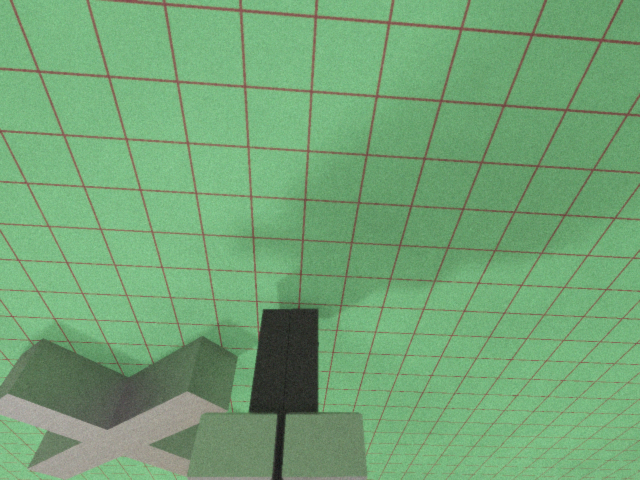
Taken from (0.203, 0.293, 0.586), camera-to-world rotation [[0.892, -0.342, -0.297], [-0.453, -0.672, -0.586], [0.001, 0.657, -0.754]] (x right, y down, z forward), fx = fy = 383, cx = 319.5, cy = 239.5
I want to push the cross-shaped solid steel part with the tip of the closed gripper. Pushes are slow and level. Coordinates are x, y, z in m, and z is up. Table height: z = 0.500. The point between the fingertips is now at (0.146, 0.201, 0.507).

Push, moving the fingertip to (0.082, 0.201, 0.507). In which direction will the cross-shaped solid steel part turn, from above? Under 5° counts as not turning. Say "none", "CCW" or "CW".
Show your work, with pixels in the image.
The push goes from (292, 325) to (150, 371).
In the image, it goes mostly left.
The center of mass is at (125, 416). Projected to the push's height, it's at (129, 407).
The push's line passes above the center of mass.
Pushing left, above the center of mass, turns it counterclockwise.
Answer: CCW

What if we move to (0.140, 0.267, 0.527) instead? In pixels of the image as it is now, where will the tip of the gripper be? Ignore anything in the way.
(103, 242)

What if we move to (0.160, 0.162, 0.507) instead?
(374, 370)
